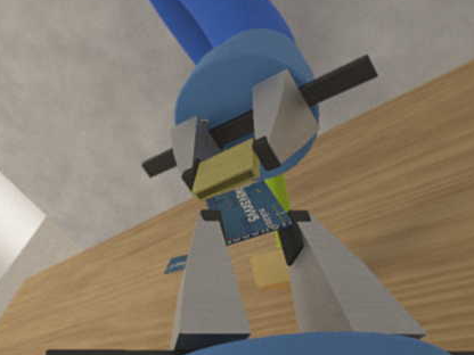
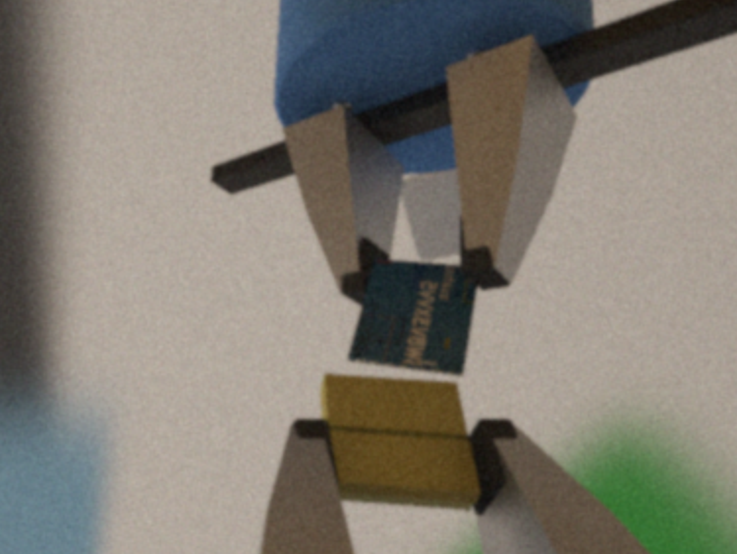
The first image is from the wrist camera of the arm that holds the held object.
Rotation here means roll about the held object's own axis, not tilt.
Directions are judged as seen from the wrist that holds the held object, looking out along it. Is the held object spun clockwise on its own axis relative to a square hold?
No
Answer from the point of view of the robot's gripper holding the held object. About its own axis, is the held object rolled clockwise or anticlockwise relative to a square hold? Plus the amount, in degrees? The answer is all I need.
Anticlockwise, 23 deg
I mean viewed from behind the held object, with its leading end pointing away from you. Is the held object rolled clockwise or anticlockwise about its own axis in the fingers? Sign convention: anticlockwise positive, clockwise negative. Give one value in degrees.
23
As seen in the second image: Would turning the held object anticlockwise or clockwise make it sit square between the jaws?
Anticlockwise
